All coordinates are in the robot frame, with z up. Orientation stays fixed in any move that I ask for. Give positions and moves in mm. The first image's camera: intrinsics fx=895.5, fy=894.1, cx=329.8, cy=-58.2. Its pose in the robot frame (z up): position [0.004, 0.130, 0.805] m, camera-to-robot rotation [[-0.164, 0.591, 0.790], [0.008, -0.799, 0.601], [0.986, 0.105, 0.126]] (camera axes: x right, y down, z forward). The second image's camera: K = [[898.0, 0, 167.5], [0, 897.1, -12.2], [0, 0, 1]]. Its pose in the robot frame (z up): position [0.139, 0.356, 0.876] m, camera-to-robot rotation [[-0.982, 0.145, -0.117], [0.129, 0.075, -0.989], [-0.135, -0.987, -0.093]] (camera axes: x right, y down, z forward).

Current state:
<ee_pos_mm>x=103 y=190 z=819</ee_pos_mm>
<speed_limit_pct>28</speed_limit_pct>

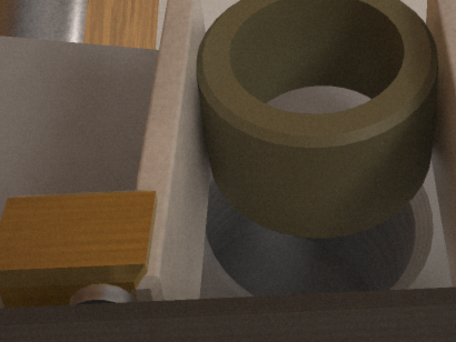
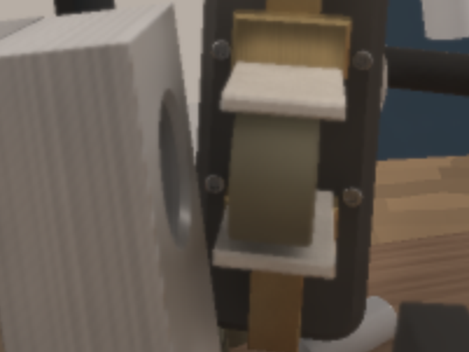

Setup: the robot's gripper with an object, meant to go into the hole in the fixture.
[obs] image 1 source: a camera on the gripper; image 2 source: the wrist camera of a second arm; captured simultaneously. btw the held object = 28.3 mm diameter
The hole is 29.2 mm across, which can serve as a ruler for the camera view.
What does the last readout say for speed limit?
28%
